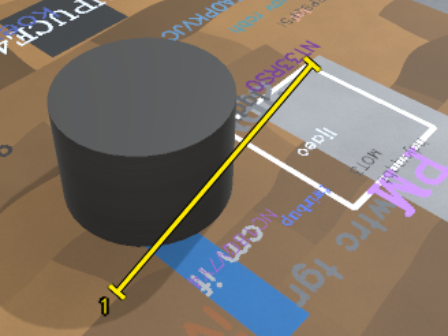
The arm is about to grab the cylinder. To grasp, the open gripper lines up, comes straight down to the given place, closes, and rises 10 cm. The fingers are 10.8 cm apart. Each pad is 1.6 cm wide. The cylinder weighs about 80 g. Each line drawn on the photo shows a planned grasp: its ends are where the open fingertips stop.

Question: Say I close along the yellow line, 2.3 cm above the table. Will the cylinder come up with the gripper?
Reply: No.
